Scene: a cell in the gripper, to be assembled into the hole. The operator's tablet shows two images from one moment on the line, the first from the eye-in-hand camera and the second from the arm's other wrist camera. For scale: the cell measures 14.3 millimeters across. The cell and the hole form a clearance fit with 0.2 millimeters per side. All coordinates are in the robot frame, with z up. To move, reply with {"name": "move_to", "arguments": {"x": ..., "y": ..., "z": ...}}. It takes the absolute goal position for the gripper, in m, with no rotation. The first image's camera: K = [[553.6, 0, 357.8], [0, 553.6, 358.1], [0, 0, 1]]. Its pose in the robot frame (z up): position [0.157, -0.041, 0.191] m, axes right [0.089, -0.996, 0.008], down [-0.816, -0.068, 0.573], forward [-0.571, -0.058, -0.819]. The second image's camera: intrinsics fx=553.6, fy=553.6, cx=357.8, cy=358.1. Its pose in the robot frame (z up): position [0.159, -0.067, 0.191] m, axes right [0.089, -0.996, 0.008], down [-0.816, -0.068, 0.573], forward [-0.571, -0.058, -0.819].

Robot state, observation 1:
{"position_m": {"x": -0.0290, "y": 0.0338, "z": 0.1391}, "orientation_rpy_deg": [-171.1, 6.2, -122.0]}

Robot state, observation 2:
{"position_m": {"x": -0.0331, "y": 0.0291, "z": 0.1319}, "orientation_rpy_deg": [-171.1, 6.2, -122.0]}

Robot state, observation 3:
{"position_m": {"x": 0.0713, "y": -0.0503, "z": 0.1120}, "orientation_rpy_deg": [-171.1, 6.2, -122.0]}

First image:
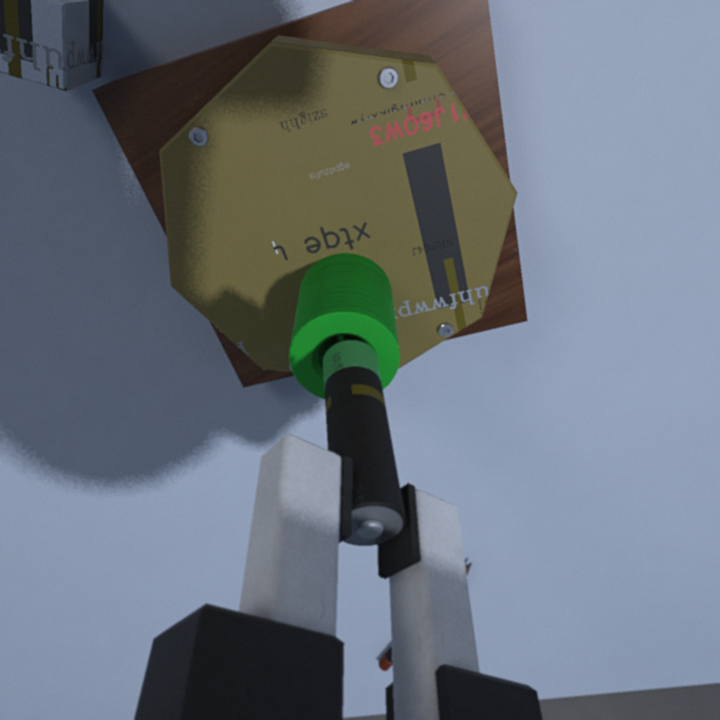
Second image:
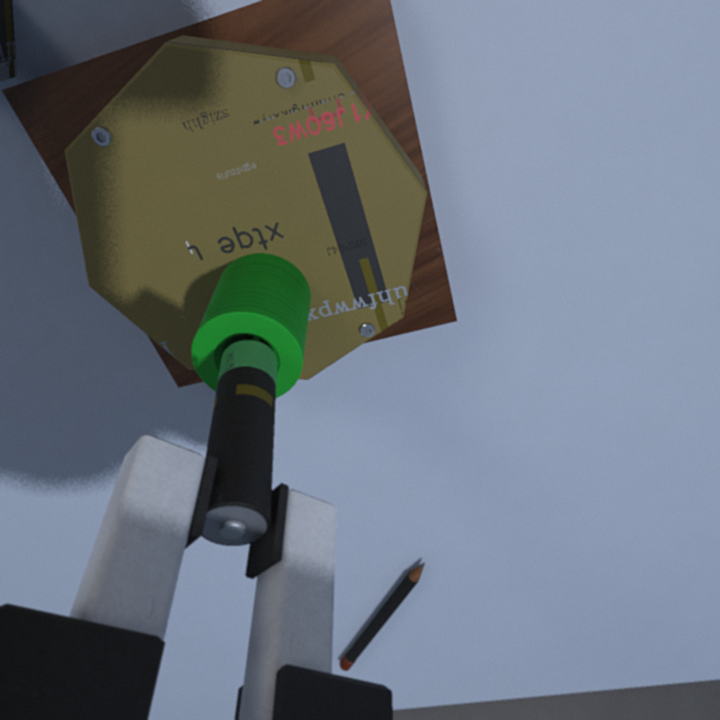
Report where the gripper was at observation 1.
{"x": -0.0290, "y": 0.0338, "z": 0.1391}
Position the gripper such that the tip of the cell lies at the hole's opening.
{"name": "move_to", "arguments": {"x": 0.0687, "y": -0.0490, "z": 0.1083}}
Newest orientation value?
[-171.1, 6.2, -122.0]
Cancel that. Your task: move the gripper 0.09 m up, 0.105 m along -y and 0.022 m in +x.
{"name": "move_to", "arguments": {"x": 0.0933, "y": -0.1553, "z": 0.2020}}
